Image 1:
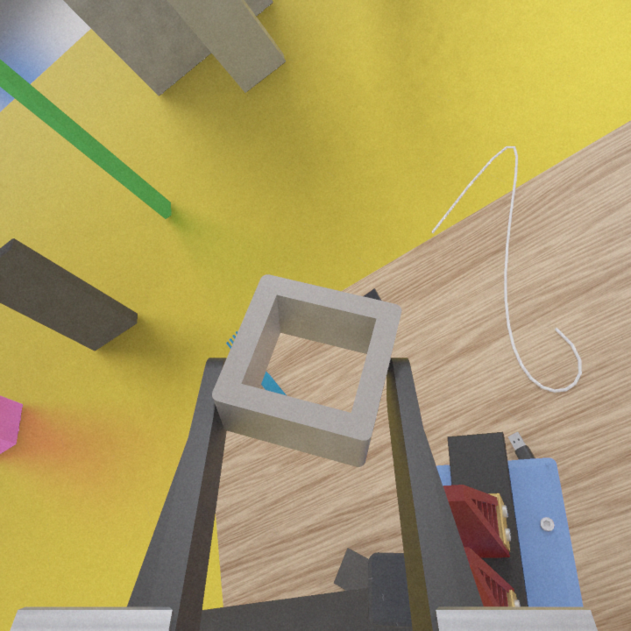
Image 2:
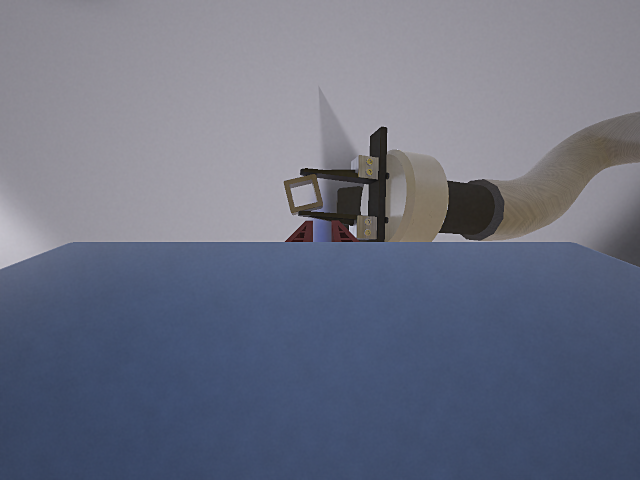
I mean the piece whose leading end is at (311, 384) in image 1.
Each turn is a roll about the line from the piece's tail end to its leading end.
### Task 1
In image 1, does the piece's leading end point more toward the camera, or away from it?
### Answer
away
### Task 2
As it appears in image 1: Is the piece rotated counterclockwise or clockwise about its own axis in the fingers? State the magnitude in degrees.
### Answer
16.0 degrees clockwise
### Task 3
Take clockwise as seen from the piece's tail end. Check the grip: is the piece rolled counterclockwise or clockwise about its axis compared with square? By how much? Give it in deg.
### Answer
16.0 degrees clockwise
